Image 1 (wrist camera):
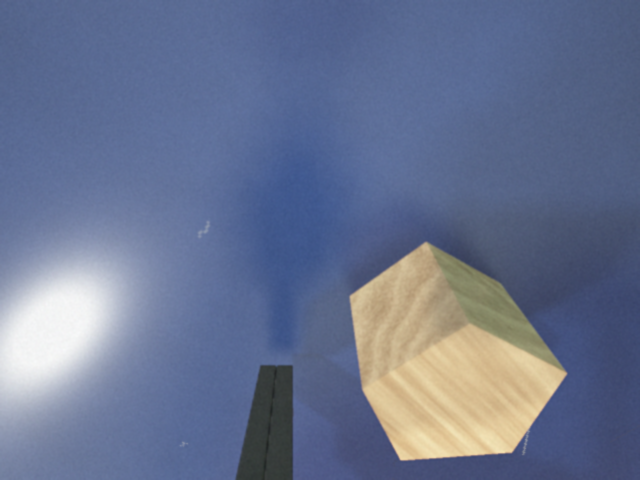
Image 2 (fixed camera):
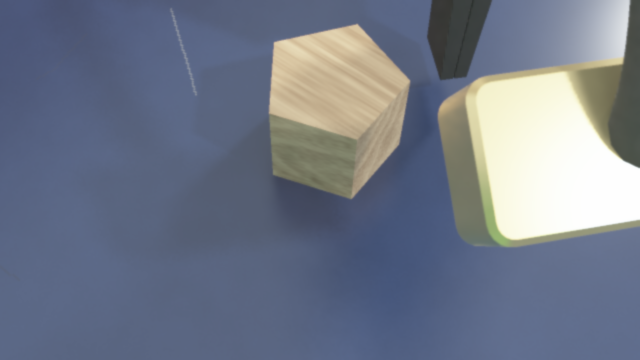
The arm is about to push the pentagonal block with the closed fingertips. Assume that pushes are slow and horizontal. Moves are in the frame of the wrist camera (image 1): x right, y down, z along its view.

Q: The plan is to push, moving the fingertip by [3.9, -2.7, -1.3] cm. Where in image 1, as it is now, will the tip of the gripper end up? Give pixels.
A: [403, 317]

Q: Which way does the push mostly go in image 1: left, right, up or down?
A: right

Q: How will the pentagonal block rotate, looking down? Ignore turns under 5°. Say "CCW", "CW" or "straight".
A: CW

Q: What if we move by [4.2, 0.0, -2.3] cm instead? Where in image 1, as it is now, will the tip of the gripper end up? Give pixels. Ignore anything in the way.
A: [420, 420]

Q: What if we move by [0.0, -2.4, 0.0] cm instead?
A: [277, 317]
